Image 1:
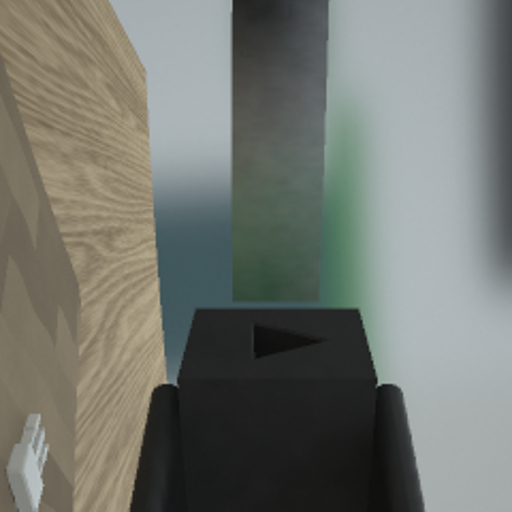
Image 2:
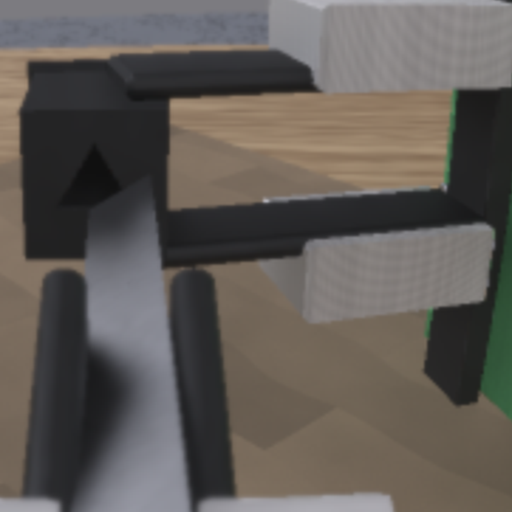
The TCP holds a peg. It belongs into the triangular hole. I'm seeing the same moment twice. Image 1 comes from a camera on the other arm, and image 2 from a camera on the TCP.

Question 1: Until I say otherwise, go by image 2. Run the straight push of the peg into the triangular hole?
Not yet. Twist the peg 29° counterclockwise, as seen from its back end. Move the peg 5.5 mm left. Then push it straight in.
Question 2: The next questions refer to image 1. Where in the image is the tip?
(275, 292)
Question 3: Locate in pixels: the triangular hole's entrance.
(277, 339)
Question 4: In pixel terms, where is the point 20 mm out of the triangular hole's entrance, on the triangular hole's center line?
(277, 196)
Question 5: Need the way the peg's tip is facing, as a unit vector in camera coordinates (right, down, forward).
[-0.02, 0.90, 0.43]
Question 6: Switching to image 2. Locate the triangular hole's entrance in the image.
(94, 187)
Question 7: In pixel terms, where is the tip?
(130, 208)
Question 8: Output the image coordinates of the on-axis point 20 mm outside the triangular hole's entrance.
(90, 234)
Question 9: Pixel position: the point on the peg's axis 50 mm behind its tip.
(138, 376)
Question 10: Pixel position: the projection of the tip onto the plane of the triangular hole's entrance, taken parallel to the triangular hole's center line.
(130, 188)
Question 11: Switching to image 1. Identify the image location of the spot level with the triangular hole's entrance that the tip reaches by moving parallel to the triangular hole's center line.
(275, 357)
